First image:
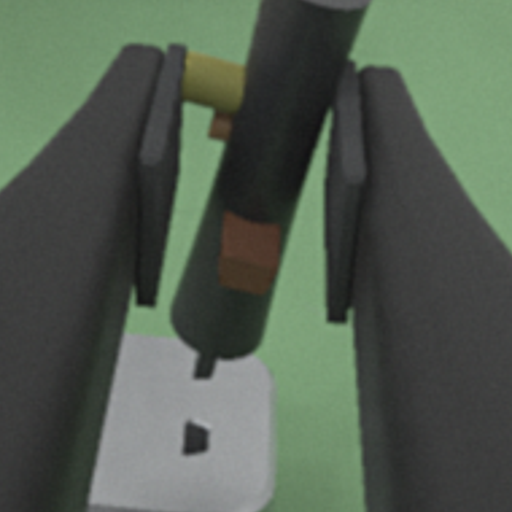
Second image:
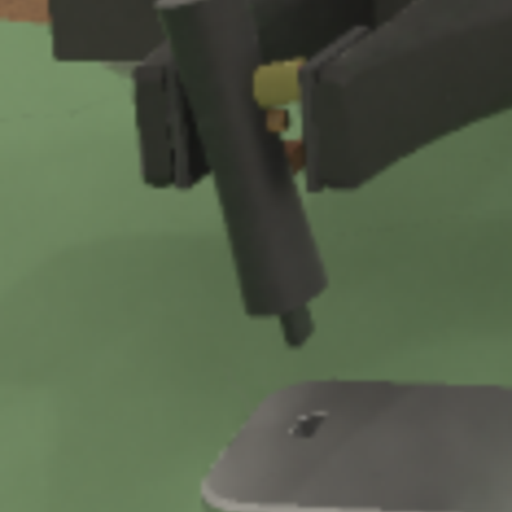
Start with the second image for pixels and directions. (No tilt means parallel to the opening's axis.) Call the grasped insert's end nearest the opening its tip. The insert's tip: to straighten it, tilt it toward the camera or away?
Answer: Away, by 4°.

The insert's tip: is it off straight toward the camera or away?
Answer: Toward, by 4°.

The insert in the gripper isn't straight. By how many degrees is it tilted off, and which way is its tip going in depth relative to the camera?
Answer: 4°, tip toward the camera

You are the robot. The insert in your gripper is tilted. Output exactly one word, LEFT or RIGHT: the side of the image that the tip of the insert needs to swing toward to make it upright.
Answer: LEFT

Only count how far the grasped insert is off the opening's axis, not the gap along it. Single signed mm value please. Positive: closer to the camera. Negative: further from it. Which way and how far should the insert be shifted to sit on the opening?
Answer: 1.2

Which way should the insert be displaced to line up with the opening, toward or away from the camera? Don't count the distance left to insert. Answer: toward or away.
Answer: toward

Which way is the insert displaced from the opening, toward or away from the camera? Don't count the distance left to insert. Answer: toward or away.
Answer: away
